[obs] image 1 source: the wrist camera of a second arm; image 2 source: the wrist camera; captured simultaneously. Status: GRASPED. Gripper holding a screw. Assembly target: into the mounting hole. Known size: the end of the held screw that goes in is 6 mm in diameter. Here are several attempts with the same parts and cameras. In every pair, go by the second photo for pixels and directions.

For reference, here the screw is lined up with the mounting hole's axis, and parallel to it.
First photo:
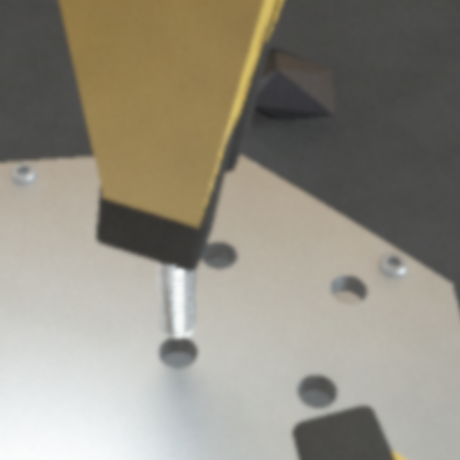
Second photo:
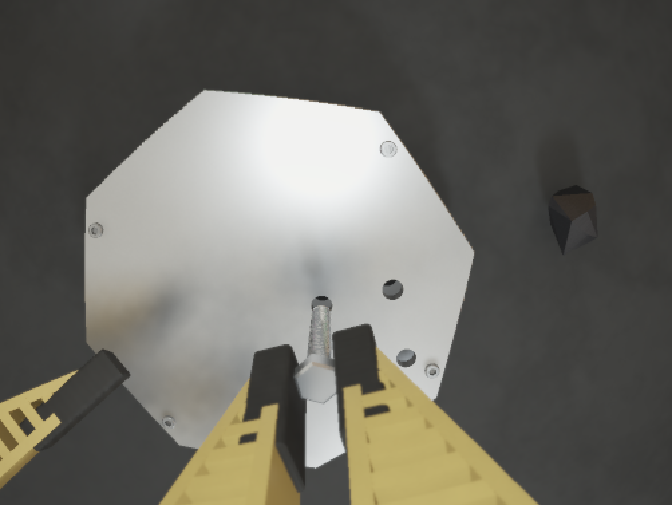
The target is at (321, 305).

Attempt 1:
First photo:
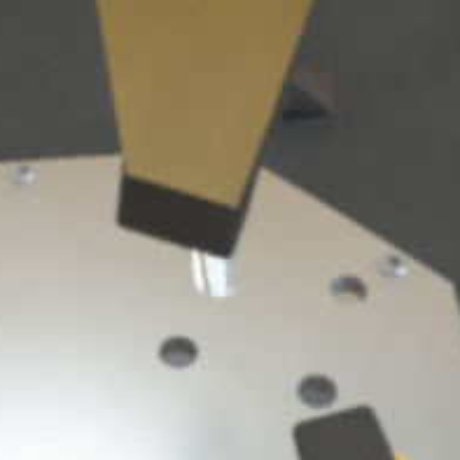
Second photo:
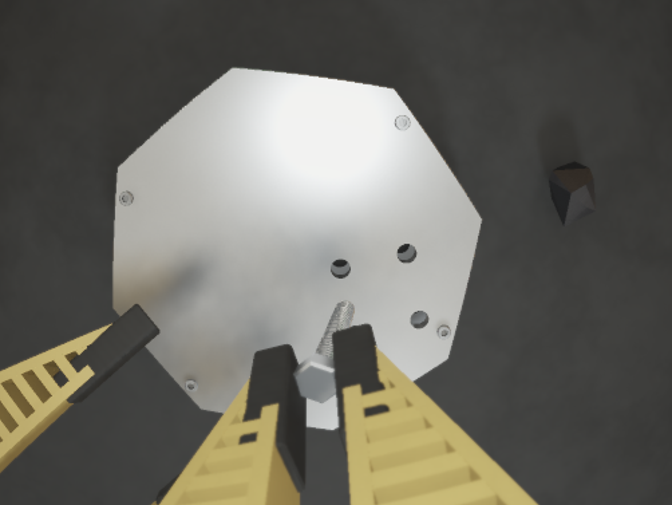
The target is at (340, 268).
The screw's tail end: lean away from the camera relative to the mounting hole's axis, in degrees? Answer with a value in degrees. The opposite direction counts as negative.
2
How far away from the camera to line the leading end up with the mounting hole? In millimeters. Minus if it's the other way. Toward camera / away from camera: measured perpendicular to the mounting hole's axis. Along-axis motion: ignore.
-6.4
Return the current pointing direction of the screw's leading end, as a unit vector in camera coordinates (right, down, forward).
[0.23, -0.36, 0.90]

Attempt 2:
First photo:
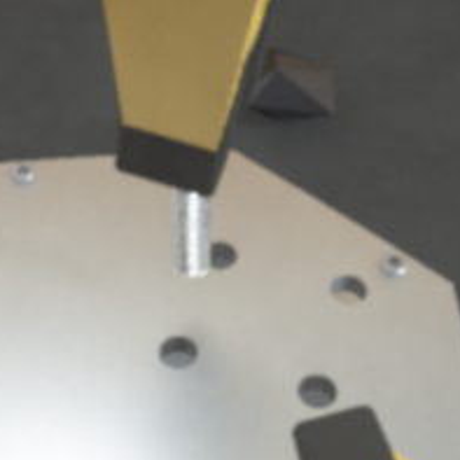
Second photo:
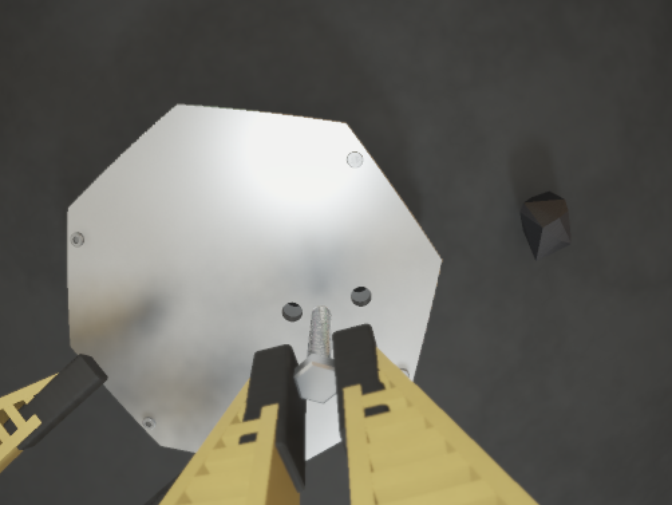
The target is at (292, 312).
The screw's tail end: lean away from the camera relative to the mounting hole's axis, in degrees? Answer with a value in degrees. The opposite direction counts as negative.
0
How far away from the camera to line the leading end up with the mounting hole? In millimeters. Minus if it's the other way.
4.6
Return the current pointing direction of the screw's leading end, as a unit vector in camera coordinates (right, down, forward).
[0.06, -0.32, 0.94]

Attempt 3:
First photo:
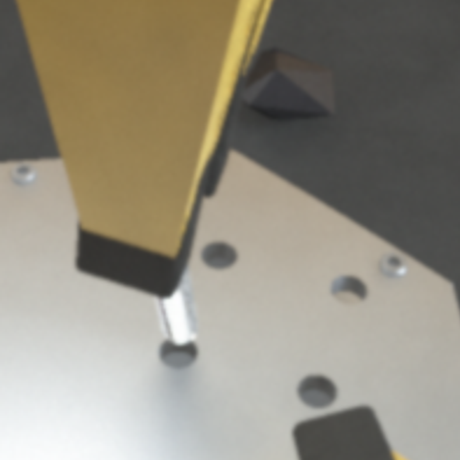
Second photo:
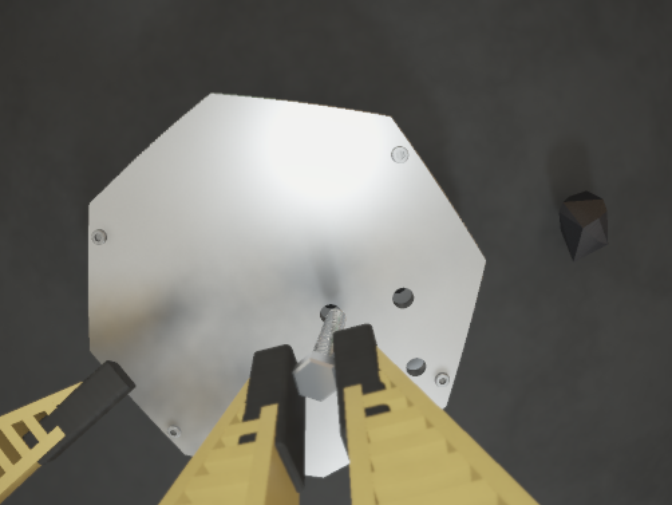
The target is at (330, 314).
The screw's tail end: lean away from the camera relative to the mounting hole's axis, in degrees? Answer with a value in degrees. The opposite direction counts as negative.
-2
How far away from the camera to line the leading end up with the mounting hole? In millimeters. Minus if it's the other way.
0.5
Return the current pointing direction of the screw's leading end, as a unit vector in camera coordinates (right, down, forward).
[0.18, -0.28, 0.94]

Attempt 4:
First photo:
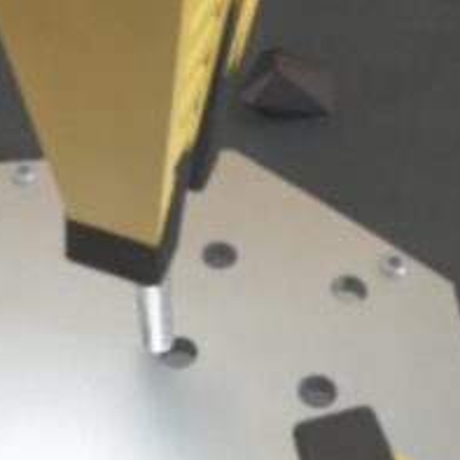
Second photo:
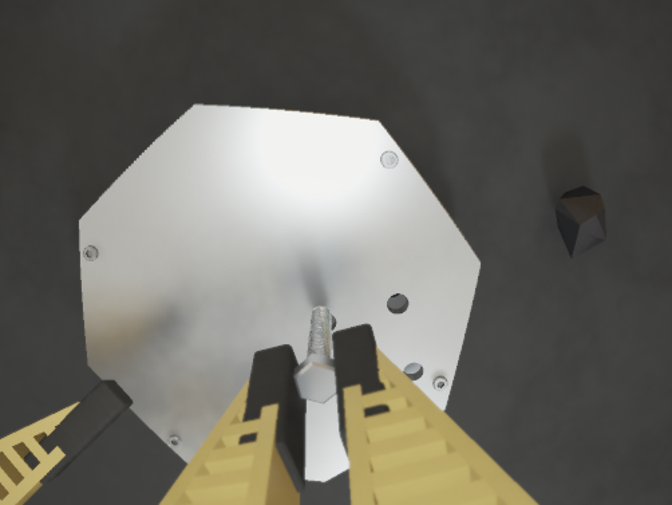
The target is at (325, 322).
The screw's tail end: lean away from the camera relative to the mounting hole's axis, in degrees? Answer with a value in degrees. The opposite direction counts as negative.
-1
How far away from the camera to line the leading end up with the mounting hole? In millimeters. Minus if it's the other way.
3.5
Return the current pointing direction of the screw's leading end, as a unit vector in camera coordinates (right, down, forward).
[0.06, -0.32, 0.94]
